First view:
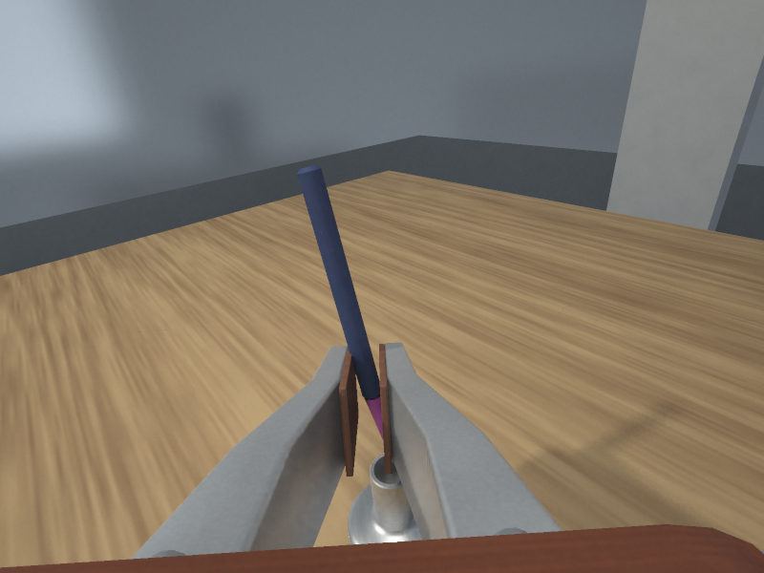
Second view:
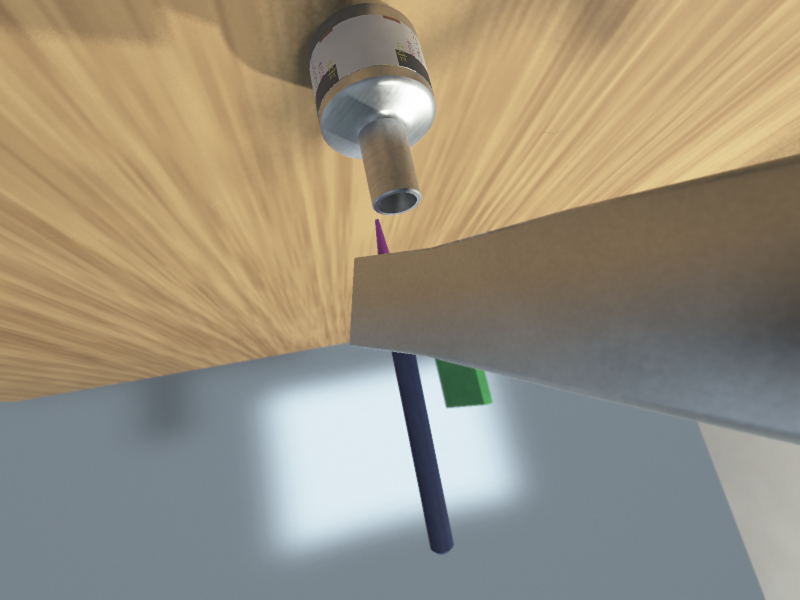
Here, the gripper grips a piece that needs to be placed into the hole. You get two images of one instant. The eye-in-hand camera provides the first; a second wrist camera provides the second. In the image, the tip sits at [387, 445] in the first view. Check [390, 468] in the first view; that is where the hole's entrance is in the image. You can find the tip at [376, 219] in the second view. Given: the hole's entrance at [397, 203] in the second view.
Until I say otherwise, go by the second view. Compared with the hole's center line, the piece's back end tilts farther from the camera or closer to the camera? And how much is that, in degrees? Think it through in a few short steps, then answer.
If it were straight, the piece would be seen about 64° from end-on
It's seen about 76° from end-on
Its back end leans 76 - 64 = 12° farther from the camera, so its tip points closer to the camera
Answer: Farther, 12°
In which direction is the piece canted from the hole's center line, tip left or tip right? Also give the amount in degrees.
Right, 1°
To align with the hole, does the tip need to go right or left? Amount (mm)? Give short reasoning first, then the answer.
Tip at [376, 219], hole at [397, 203]
Gap along the axis ≈ 0.3 mm
Pushed straight in, it lands at [376, 218]
Its miss has a component of 23.6 px left
Scale that way ≈ 3.72 px/mm
Offset = 23.6 / 3.72 = 6.3 mm
Answer: Right, 6.3 mm
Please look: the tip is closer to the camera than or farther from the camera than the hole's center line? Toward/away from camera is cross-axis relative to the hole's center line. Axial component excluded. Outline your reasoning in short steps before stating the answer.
The second view: tip at [376, 219], hole at [397, 203]
The first view: tip at [387, 445], hole at [390, 468]
Let g be the gap along the axis, d the offset away from the second view's camera, and s the offset to the right in the second view
s ≈ -6.4 mm
In the second view it looks 2.9 mm out along the axis: 0.88 g + 0.47 d + 0.02 s = 2.9
In the first view it looks -0.4 mm across the axis (right is positive): -0.76 d - 0.65 s = -0.4
Solving: g = 0.2 mm, d = 6.0 mm
Answer: Farther
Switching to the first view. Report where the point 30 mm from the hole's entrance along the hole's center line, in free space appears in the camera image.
[383, 396]
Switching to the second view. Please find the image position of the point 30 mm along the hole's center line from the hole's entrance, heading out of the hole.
[422, 313]
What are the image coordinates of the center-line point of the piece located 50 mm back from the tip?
[412, 399]
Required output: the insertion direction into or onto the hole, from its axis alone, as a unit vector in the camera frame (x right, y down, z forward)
[-0.20, -0.95, 0.25]
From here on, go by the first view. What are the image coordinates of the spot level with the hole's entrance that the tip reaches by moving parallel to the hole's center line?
[387, 446]
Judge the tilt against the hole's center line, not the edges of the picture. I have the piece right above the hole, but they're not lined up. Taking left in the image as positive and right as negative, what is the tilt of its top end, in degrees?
8°
